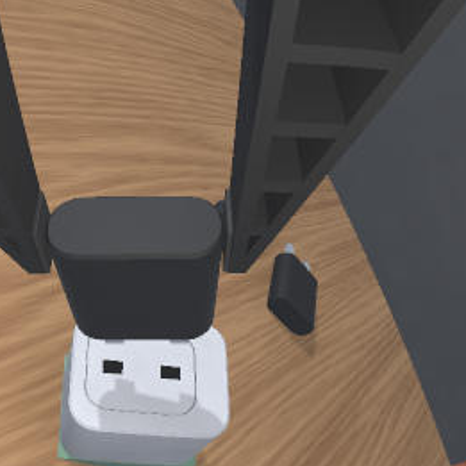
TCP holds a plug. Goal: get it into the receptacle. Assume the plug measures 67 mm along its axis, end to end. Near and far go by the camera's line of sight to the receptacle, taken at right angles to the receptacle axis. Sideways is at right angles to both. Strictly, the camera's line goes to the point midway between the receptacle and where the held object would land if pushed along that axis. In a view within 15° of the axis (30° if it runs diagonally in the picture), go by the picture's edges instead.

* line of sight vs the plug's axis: 24°
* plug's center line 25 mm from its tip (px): (143, 304)
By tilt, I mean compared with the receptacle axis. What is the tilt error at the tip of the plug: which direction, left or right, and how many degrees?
Right, 13°
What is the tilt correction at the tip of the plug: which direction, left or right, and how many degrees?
Left, 13°
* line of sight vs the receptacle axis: 25°
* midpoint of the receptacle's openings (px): (142, 369)
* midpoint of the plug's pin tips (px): (147, 338)
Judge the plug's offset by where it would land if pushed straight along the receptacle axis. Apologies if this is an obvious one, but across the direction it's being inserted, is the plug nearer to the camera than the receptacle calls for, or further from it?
further
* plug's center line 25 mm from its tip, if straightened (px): (164, 304)
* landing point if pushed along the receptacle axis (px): (135, 360)
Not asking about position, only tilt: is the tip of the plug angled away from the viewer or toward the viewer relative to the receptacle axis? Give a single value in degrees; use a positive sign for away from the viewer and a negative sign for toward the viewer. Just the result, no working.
8
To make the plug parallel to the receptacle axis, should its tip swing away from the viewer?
no
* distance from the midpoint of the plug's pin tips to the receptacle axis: 4 mm
